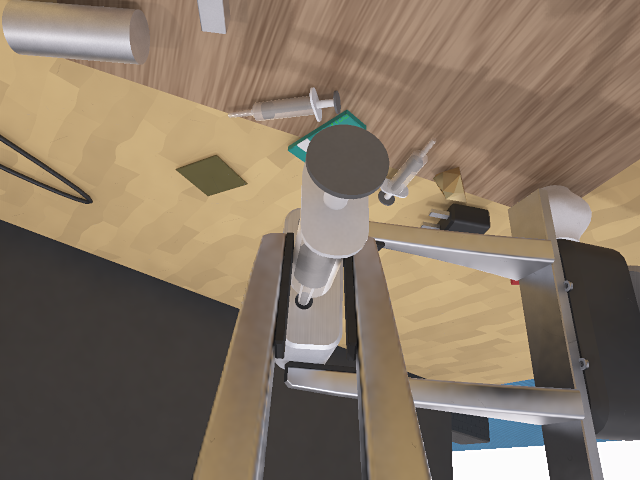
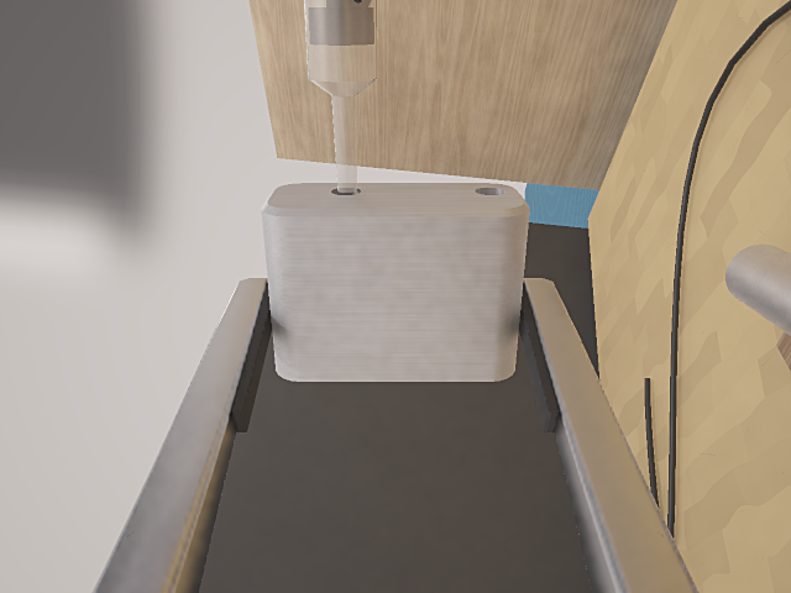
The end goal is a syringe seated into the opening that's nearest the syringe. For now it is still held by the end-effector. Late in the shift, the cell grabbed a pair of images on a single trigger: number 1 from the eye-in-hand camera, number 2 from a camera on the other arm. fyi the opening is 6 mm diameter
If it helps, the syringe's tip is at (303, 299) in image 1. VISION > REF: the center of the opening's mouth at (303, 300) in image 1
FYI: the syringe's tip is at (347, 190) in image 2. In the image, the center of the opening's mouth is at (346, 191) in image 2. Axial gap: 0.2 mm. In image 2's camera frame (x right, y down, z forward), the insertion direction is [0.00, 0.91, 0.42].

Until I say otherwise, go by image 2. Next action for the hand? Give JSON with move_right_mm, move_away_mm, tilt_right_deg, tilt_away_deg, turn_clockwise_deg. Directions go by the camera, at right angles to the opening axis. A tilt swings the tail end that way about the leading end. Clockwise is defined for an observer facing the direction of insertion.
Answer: {"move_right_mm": -0.2, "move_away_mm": -0.1, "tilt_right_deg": 0, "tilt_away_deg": 0, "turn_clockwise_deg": 0}
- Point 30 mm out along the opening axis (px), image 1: (315, 265)
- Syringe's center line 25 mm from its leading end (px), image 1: (312, 271)
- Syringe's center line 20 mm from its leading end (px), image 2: (343, 84)
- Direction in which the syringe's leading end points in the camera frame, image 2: [0.00, 0.91, 0.42]
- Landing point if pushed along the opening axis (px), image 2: (347, 191)
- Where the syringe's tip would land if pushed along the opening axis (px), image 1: (303, 300)
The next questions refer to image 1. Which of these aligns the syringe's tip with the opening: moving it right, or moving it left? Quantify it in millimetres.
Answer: 0.2 mm right
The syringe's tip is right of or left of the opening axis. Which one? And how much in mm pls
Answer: 0.2 mm left
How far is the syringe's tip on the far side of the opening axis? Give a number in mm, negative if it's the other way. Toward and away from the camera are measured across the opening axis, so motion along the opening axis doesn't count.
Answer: 0.1
